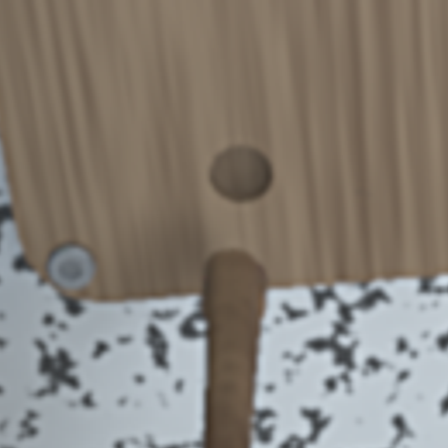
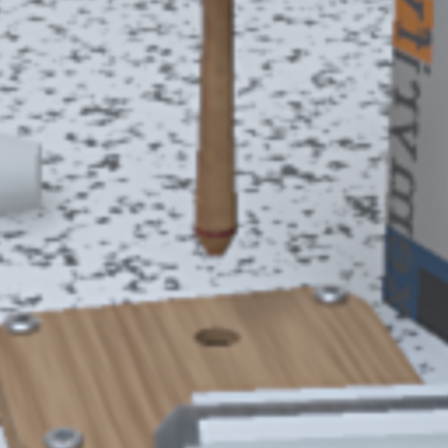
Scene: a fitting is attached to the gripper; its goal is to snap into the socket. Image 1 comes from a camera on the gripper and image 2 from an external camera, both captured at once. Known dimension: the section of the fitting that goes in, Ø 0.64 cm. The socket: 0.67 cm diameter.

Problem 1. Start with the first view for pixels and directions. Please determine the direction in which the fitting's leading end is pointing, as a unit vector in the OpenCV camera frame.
[0.02, -0.46, 0.89]

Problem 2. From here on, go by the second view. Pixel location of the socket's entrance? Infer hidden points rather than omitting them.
[217, 336]

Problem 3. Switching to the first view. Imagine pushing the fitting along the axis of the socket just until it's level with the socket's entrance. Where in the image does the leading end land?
[237, 217]

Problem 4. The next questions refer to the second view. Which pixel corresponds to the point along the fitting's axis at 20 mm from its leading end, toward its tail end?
[216, 125]

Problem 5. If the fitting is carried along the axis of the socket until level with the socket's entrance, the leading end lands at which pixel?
[215, 322]

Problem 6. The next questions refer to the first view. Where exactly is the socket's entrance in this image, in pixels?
[240, 175]

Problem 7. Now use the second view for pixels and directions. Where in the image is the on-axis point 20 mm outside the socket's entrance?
[218, 210]

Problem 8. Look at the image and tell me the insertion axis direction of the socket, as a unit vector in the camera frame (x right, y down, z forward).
[-0.01, 0.90, 0.44]

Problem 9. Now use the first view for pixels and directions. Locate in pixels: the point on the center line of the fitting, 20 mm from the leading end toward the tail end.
[230, 365]

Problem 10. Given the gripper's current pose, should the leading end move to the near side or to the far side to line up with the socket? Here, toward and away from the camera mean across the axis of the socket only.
near side

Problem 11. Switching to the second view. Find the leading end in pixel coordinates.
[215, 253]

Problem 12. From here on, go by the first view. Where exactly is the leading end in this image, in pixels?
[235, 264]
